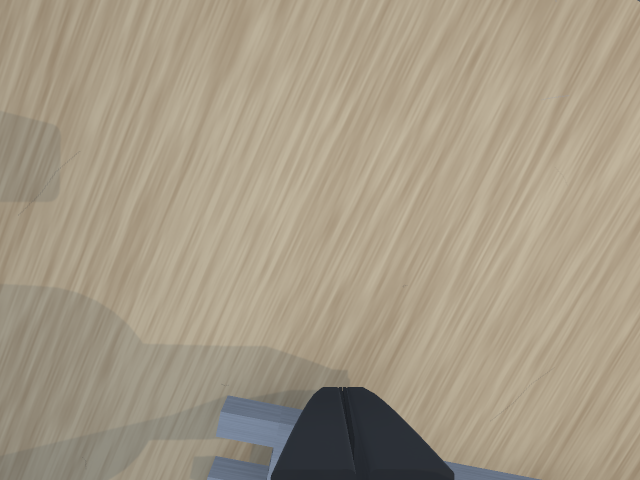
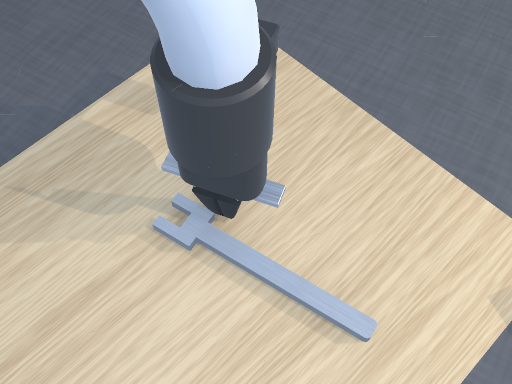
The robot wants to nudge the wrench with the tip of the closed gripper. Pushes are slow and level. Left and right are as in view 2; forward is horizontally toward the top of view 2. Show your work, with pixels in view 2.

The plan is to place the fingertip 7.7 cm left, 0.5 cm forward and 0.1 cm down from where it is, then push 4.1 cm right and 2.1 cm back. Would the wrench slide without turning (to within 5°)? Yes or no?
Center of mass: [254, 263]
Path: [132, 205] to [180, 227]
Looking along the push, its line passes 0.1 cm left of the center of mass.
That leaves almost no lever to turn it.
Answer: Yes
